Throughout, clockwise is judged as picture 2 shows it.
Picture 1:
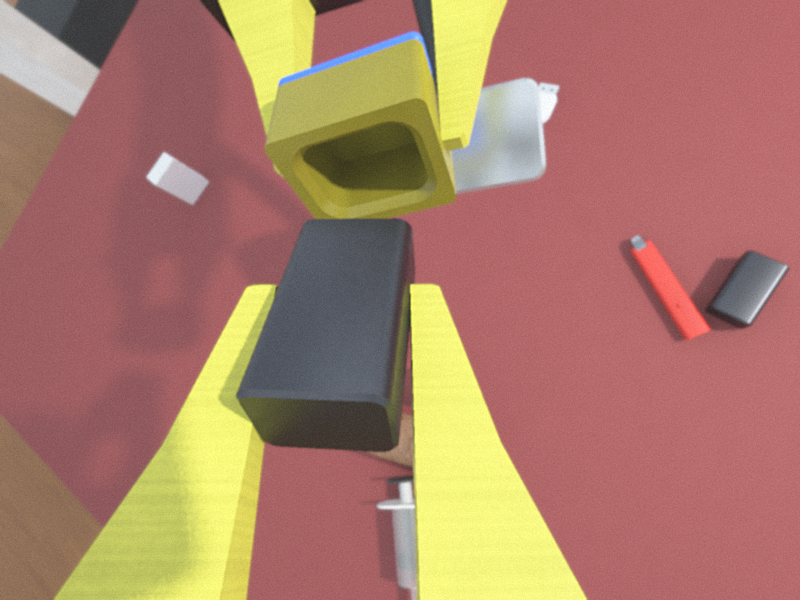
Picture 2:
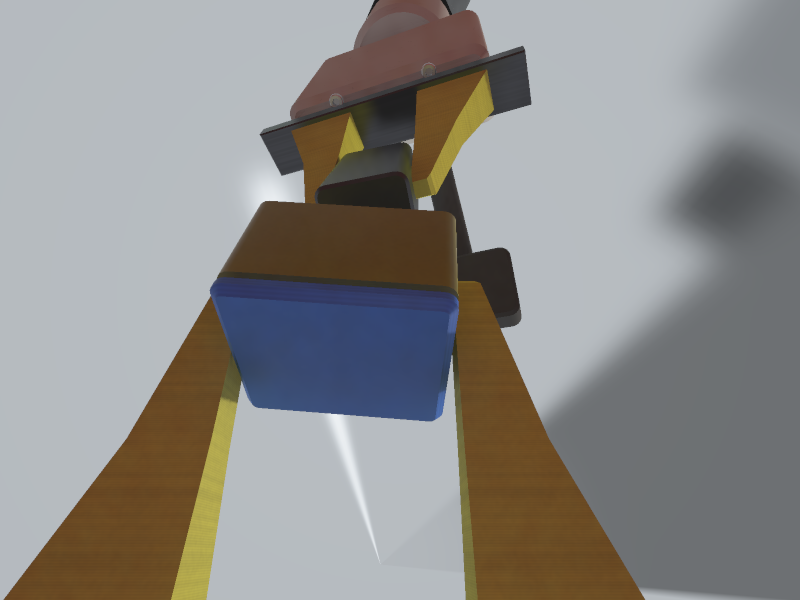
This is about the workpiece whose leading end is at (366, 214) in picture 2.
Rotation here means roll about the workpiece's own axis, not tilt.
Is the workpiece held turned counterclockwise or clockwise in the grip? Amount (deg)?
Clockwise, 5°
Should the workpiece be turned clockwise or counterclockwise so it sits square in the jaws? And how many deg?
Counterclockwise, 5°
